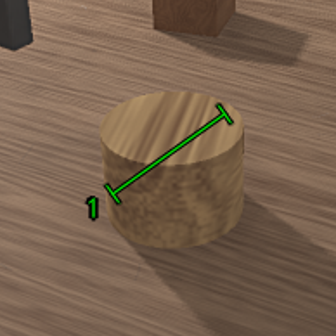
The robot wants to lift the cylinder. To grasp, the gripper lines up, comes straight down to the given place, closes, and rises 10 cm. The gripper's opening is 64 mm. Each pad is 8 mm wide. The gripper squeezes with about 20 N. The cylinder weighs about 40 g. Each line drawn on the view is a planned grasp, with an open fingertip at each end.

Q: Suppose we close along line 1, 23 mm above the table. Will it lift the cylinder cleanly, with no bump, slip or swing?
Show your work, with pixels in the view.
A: Open fingertips: (112, 193) and (224, 114)
Way in: clear.
The fingers overlap it by 11 mm from their tips.
Width at the pads: 49 mm
Once gripped, the pads press on it head-on.
Weight: about 40 g
Center of mass: (174, 167), 1 mm horizontally from the middle of where it's gripped
The pads can hold that.
Answer: Yes
